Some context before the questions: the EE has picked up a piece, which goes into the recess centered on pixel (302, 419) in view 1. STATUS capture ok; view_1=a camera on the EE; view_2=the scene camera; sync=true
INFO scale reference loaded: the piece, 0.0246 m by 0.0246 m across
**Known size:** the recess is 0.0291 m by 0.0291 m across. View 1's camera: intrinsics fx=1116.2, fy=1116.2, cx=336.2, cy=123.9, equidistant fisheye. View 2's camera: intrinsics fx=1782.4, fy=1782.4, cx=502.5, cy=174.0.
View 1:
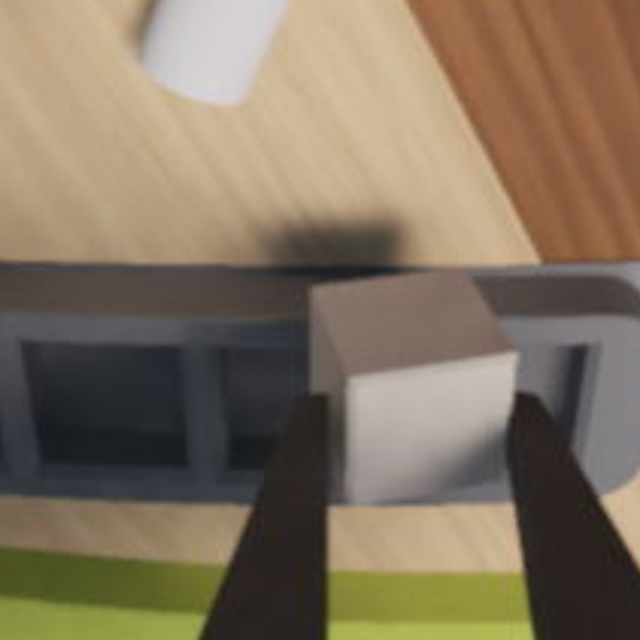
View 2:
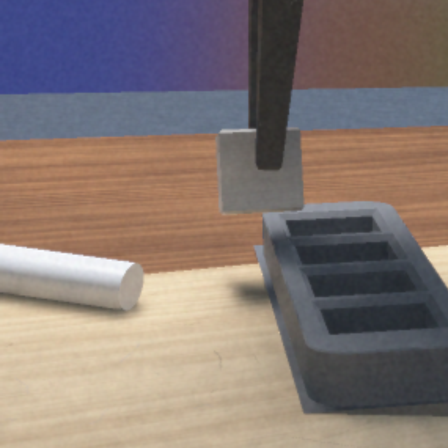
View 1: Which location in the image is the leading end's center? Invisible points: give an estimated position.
(384, 338)

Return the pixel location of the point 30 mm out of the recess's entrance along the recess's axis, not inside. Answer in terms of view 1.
(299, 536)

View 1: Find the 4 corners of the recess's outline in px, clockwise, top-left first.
(218, 353), (386, 354), (381, 478), (226, 477)

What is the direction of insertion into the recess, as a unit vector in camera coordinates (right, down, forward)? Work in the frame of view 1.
[-0.01, -0.41, 0.91]

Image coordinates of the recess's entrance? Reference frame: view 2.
(347, 248)

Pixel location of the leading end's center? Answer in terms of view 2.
(261, 212)

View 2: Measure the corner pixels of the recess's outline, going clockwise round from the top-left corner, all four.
(294, 240), (387, 235), (401, 257), (303, 263)

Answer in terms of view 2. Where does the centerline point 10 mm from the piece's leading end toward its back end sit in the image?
(259, 180)

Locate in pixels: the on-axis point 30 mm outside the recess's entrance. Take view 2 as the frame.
(344, 152)

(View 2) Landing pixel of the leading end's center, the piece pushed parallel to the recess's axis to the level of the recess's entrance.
(262, 242)

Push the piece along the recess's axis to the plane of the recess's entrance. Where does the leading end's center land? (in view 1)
(381, 305)

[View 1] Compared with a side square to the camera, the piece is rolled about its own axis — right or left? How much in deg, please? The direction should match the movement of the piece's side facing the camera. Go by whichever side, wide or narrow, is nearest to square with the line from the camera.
right, 22°

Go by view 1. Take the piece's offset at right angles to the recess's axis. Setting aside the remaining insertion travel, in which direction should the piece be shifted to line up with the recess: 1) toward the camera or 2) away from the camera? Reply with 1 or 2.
2

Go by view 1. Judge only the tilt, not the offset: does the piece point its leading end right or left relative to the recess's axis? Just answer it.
left

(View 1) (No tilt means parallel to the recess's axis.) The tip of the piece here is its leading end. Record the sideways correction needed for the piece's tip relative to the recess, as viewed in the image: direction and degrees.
Right, 13°

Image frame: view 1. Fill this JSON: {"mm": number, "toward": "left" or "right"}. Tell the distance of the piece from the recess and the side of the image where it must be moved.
{"mm": 14, "toward": "left"}

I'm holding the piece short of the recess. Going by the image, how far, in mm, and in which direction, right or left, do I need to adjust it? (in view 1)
14 mm, left
